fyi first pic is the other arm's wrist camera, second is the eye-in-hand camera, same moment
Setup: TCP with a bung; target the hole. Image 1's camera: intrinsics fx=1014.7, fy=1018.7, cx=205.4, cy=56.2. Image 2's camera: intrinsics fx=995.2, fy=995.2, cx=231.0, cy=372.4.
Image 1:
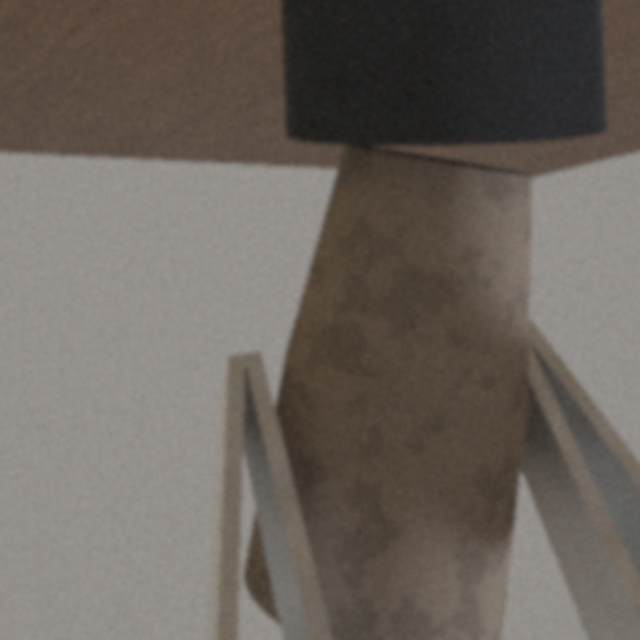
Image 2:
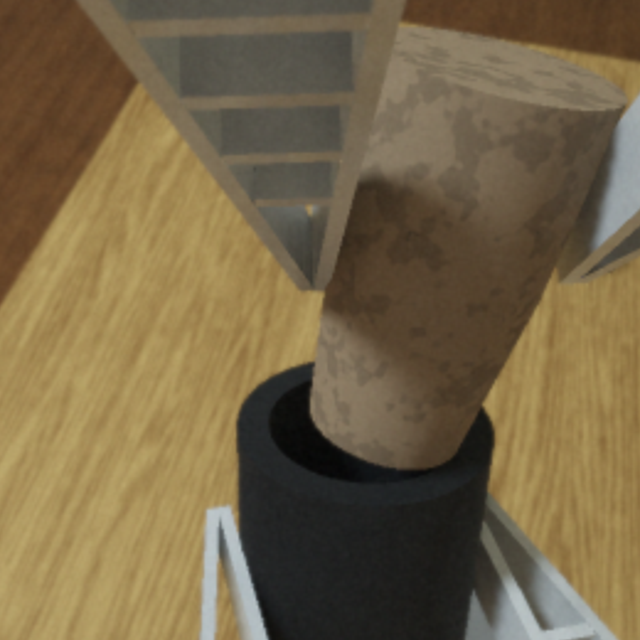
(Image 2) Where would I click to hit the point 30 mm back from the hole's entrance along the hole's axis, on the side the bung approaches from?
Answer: (377, 209)
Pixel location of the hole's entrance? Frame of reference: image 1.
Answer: (440, 131)
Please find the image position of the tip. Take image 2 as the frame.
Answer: (384, 421)
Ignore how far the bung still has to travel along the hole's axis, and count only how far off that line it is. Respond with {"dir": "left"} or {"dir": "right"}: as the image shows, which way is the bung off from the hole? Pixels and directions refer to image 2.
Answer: {"dir": "right"}
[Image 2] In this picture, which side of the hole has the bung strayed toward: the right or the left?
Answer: It has strayed toward the right.
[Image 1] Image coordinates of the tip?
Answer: (436, 159)
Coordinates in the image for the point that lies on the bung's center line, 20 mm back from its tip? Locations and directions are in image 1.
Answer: (407, 350)
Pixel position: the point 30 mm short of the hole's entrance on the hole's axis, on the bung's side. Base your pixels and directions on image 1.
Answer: (451, 410)
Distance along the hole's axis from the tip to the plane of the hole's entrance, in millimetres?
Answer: 2.6 mm
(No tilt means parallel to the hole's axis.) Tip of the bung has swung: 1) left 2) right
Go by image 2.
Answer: 1
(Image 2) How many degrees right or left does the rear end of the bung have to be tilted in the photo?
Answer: 11° left.
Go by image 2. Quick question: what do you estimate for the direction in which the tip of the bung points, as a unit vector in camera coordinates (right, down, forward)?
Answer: [-0.18, 0.83, 0.52]
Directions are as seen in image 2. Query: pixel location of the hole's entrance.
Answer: (364, 423)
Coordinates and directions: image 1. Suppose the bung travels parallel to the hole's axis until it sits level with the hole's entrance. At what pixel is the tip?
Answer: (435, 134)
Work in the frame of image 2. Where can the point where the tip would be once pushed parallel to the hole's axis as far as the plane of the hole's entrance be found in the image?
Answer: (382, 438)
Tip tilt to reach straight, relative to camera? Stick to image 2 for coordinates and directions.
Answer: 2° away from the camera.
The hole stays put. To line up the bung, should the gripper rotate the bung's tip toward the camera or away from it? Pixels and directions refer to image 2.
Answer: Rotate the tip 2° away from the camera.
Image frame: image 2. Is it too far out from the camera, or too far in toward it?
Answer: Too far in toward the camera, 2.9 mm.
